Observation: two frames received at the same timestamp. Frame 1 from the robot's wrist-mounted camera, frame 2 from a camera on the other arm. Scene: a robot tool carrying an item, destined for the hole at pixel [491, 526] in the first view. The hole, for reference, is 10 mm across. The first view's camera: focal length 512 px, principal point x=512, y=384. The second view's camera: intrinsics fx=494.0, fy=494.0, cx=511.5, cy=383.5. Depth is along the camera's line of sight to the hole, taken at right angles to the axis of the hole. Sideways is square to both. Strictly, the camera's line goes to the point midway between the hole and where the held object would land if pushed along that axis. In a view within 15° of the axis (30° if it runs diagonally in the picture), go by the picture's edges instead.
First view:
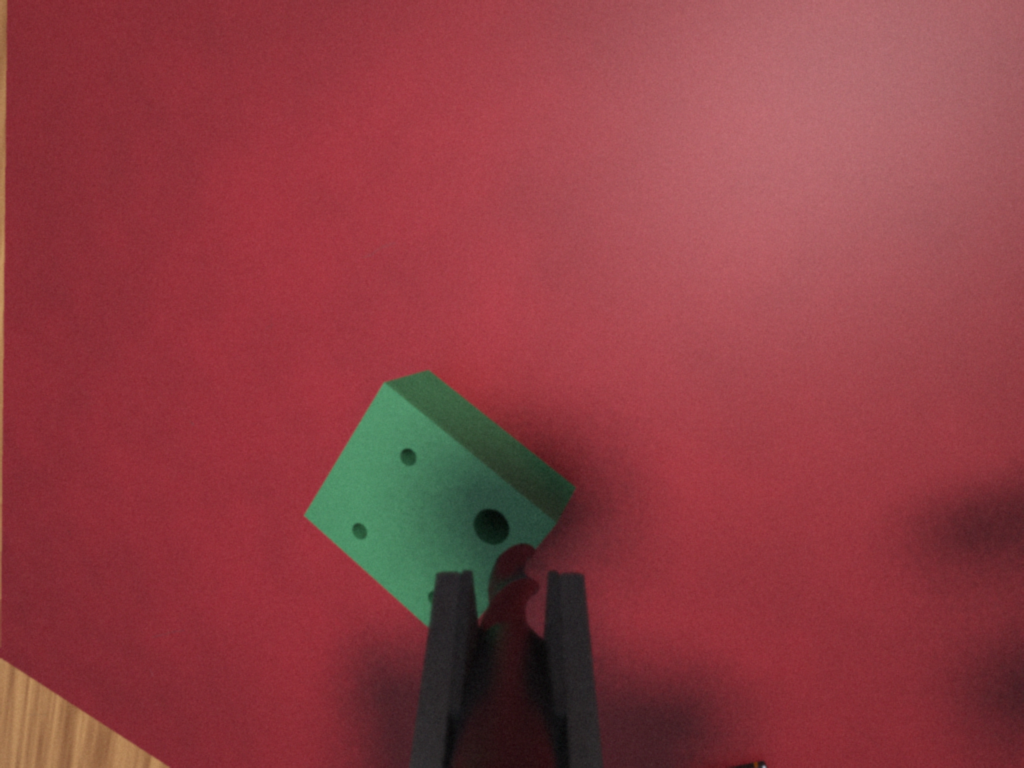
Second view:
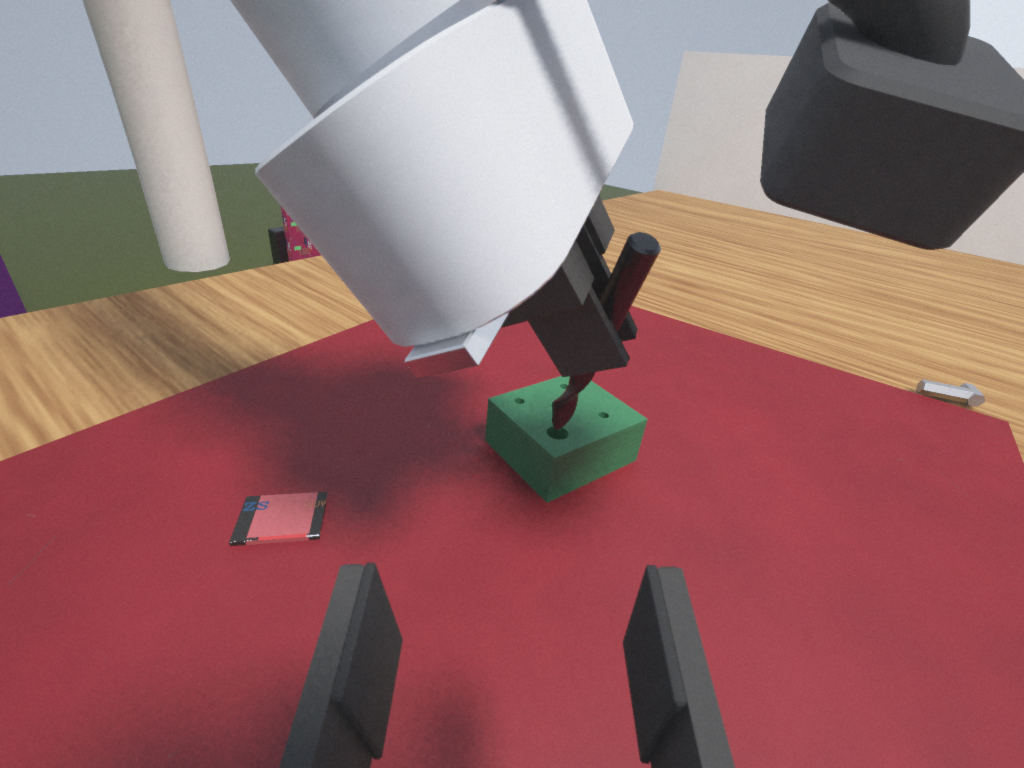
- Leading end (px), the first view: x=515, y=556
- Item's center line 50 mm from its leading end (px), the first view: x=510, y=658
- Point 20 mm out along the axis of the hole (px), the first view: x=460, y=564
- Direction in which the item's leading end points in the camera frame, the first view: [0.02, 0.07, 1.00]
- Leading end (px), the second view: x=556, y=420
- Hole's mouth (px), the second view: x=557, y=432
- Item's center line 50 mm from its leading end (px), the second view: x=597, y=338
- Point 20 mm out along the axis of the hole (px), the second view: x=563, y=395
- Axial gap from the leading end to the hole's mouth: 14.3 mm
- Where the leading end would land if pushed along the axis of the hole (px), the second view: x=552, y=447
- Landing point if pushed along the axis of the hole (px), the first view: x=532, y=530
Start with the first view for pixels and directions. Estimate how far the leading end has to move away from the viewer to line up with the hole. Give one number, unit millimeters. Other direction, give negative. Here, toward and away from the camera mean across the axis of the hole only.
6.6
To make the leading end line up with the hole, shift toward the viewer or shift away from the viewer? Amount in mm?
Away, 6.6 mm
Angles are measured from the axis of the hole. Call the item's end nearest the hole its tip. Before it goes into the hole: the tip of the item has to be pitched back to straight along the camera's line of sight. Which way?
Toward the lens
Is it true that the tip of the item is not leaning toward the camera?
Yes
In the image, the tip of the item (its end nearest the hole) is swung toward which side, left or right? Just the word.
left
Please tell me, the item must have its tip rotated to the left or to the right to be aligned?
To the right.
